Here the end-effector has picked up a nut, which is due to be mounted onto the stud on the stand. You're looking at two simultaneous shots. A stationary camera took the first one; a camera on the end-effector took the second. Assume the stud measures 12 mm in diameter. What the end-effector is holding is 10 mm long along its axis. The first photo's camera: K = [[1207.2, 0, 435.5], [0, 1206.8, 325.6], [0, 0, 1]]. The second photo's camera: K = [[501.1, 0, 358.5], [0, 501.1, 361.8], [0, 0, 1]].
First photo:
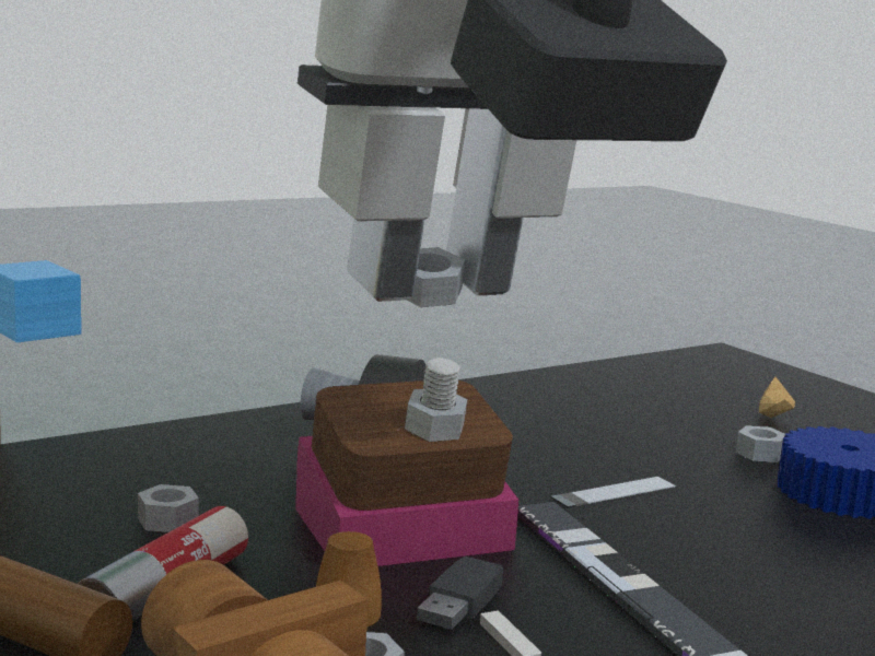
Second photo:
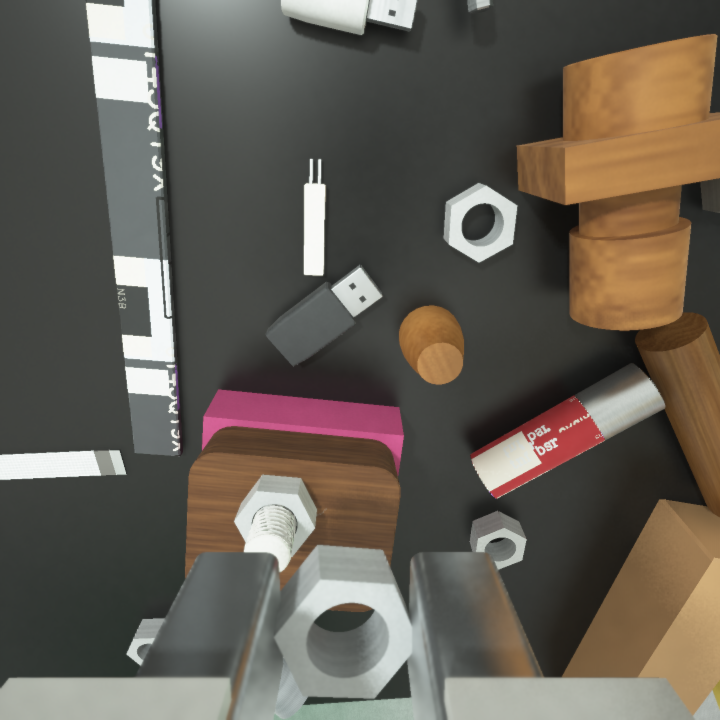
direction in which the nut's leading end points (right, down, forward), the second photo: [-0.12, -0.16, 0.98]
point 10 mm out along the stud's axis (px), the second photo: [260, 582]
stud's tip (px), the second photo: [266, 556]
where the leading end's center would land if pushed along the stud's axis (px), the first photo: [414, 393]
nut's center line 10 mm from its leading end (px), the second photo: [347, 639]
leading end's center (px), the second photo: [341, 598]
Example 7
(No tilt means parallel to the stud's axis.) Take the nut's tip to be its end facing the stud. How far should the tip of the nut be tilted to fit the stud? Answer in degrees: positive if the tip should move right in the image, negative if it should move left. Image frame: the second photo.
+5°
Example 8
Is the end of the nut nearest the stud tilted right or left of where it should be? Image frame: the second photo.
left
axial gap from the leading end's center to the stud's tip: 36 mm
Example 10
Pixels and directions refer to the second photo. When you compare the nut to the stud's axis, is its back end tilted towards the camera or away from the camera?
towards
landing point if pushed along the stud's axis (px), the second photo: [342, 495]
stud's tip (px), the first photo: [443, 365]
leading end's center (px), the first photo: [428, 291]
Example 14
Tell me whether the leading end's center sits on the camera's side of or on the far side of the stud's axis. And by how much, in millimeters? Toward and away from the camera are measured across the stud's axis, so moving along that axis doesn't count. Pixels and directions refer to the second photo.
camera's side, 19 mm
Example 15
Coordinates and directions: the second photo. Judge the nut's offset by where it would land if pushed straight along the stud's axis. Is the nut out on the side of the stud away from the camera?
No
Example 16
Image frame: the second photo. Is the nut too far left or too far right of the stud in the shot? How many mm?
Right, 16 mm
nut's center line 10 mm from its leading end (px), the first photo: [430, 263]
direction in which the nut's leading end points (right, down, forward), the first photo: [-0.07, 0.86, 0.51]
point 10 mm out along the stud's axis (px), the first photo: [447, 338]
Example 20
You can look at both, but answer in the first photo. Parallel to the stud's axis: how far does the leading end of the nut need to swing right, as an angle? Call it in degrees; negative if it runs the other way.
-3
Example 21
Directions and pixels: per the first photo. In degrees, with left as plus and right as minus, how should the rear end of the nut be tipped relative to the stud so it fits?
-3°
